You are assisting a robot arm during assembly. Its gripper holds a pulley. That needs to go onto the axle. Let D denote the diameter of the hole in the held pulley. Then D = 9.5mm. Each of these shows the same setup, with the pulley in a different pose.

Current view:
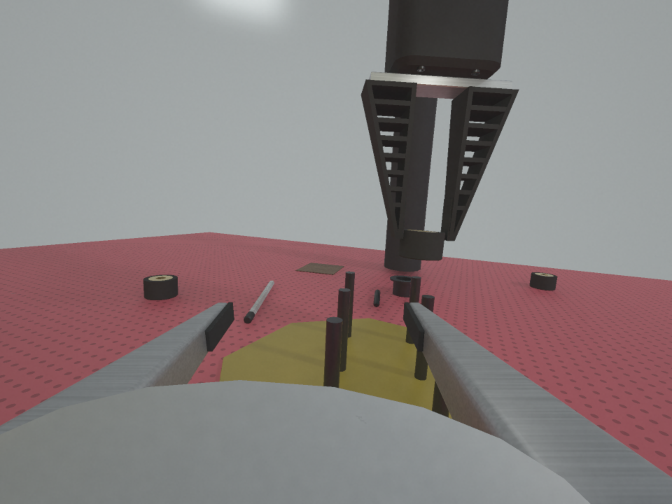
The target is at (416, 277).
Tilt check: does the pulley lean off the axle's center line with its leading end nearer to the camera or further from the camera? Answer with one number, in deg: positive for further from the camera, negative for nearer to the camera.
-2

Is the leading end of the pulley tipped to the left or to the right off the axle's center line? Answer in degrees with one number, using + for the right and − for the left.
-1

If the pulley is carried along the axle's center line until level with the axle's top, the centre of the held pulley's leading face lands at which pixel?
(417, 277)

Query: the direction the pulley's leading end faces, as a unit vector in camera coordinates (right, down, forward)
[-0.07, 0.99, 0.13]

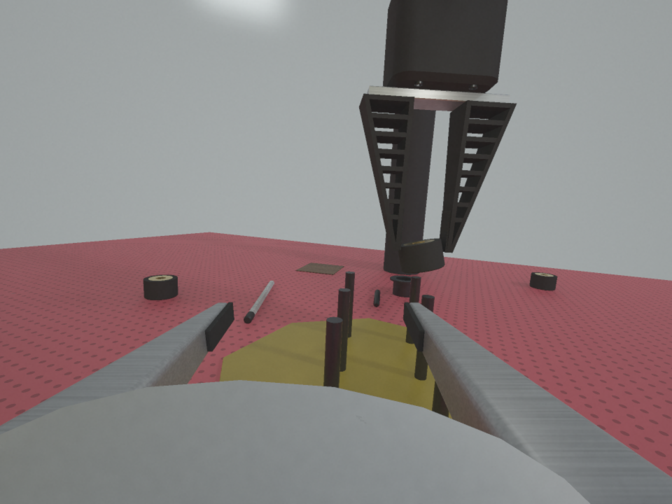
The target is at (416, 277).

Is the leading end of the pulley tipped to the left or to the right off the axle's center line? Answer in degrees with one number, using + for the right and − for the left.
+14

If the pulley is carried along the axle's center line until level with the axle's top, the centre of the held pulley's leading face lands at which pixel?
(422, 277)

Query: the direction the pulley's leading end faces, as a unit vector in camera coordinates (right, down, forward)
[0.19, 0.98, 0.09]

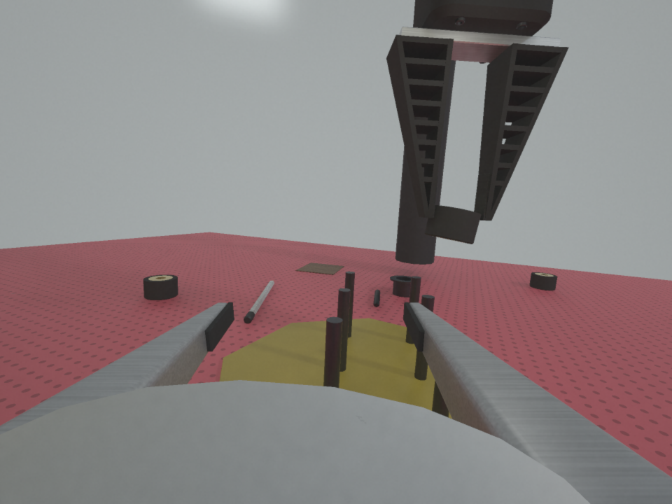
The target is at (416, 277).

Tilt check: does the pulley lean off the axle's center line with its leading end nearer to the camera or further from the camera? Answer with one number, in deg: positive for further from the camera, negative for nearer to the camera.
-5

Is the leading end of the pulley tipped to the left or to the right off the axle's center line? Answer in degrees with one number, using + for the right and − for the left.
-8

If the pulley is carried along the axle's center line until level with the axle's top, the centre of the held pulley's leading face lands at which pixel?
(443, 284)

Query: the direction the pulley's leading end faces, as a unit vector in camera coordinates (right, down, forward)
[-0.21, 0.97, 0.11]

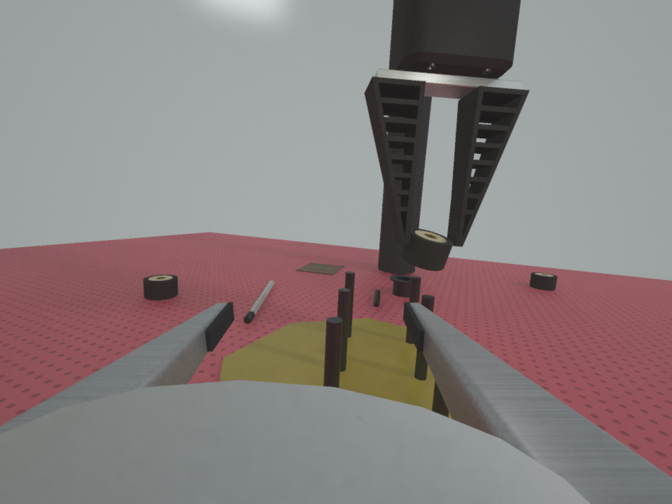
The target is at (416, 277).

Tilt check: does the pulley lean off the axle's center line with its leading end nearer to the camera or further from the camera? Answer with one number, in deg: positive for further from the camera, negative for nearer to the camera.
+9

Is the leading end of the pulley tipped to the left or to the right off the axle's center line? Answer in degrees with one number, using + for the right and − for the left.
-13

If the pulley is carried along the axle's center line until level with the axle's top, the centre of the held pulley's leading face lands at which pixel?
(420, 279)

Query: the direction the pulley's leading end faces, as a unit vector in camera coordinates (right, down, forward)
[-0.22, 0.91, 0.35]
